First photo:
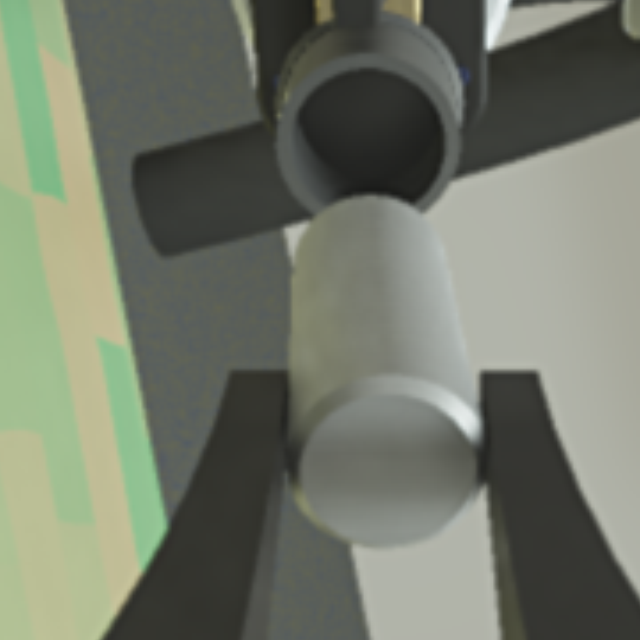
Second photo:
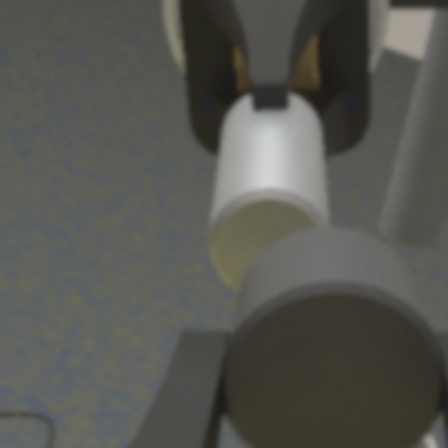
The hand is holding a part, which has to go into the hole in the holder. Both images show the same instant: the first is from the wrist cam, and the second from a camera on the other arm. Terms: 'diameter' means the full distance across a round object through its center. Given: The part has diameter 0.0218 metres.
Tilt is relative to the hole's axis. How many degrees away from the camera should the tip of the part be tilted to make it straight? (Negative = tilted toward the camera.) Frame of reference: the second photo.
-3°
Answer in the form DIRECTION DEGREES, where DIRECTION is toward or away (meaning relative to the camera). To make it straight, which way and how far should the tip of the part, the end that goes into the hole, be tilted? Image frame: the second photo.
toward 3
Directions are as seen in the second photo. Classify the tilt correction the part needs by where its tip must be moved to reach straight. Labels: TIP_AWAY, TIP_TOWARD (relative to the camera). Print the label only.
TIP_TOWARD
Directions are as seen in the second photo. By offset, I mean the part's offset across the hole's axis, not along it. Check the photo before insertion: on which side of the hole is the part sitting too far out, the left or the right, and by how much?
The left, 9.3 mm
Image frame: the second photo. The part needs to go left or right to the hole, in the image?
Right
